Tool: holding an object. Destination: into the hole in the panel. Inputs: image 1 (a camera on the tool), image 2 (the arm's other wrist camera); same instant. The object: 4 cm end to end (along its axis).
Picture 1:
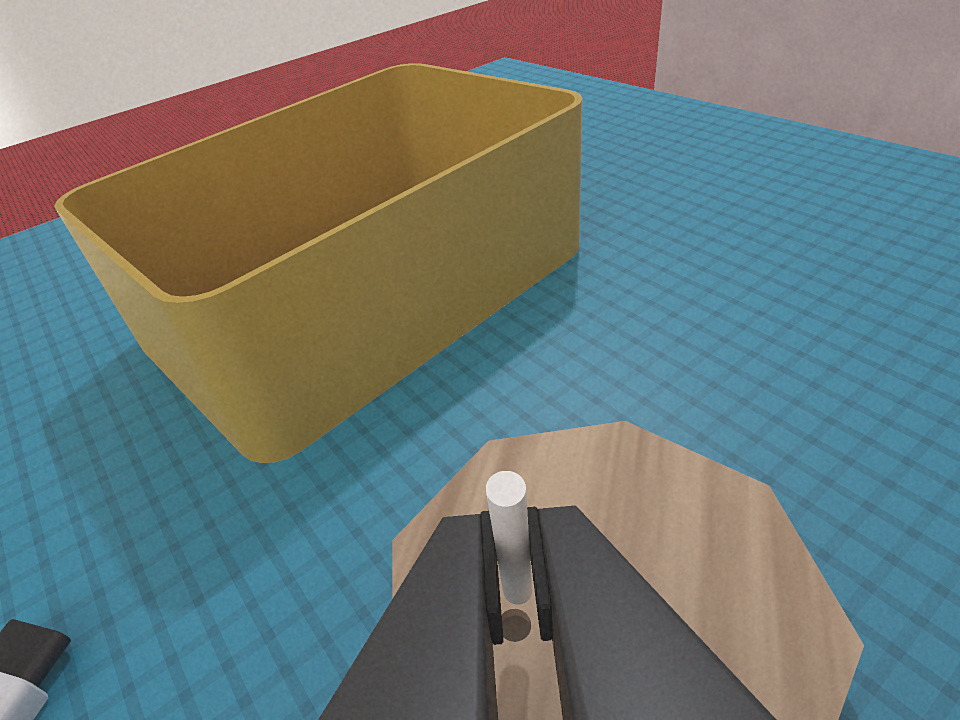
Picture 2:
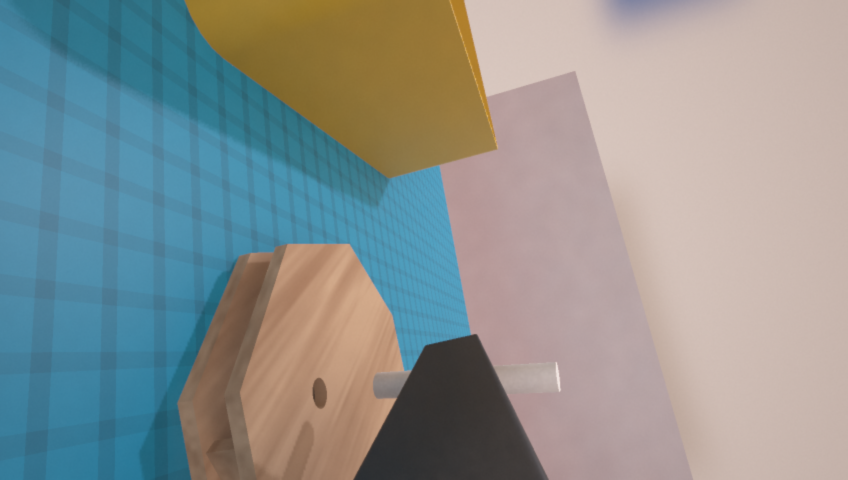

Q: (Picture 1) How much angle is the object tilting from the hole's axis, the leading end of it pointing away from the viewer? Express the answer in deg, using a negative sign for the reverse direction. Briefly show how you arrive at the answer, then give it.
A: If it were straight, the object would be seen about 27° from end-on
It's seen about 20° from end-on
Its back end leans 27 - 20 = 7° toward the viewer, so its leading end points away from the viewer
=> 7
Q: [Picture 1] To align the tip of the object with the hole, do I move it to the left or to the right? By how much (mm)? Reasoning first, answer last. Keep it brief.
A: Leading end at (517,589), hole at (514,624)
Gap along the axis ≈ 13.9 mm
Pushed straight in, it lands at (521,622)
Its miss has a component of 6.8 px to the right
Scale that way ≈ 4.8 px/mm
Offset = 6.8 / 4.8 = 1.4 mm
=> 1.4 mm left
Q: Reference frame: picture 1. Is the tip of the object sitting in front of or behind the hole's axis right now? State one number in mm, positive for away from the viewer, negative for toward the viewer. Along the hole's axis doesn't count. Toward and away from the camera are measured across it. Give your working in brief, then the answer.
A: Picture 1: leading end at (517,589), hole at (514,624)
Picture 2: leading end at (378,385), hole at (319,393)
Let g be the gap along the axis, d the offset away from picture 1's camera, and s the offset to the right in picture 1
s ≈ 1.4 mm
In picture 1 it looks 6.2 mm out along the axis: 0.42 g + 0.91 d - 0.01 s = 6.2
In picture 2 it looks 13.0 mm out along the axis: 0.88 g + 0.27 d + 0.38 s = 13.0
Solving: g = 14.1 mm, d = 0.3 mm
=> 0.3
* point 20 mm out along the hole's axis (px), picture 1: (508,576)
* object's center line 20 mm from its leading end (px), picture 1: (512,545)
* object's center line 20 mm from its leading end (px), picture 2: (463,381)
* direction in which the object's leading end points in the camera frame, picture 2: [-0.94, 0.14, 0.32]
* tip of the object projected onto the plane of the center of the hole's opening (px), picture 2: (322,394)
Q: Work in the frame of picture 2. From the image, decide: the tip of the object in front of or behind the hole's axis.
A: behind
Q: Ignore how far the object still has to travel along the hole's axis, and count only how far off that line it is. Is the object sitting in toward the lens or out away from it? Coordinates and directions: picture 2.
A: out
